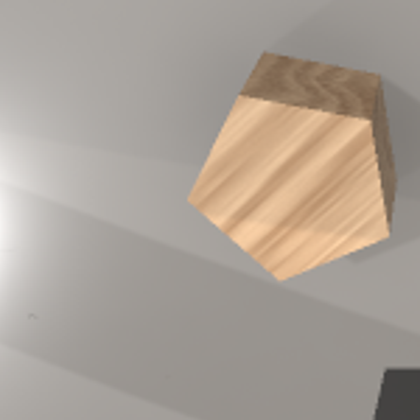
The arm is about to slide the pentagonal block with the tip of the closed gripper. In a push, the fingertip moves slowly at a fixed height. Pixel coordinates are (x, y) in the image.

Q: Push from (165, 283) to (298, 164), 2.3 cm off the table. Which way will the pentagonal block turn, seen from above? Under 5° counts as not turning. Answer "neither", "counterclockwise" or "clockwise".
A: neither
